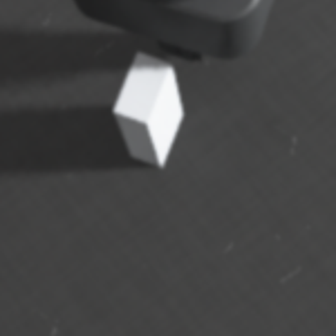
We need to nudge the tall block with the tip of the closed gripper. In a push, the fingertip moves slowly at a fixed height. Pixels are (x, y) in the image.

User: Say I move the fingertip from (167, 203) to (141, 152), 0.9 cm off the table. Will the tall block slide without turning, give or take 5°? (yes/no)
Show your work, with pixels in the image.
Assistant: In the image, it goes mostly up.
The center of mass is at (150, 112). Projected to the push's height, it's at (155, 130).
The push's line passes left of the center of mass.
Pushing up, left of the center of mass, turns it clockwise.
Answer: no
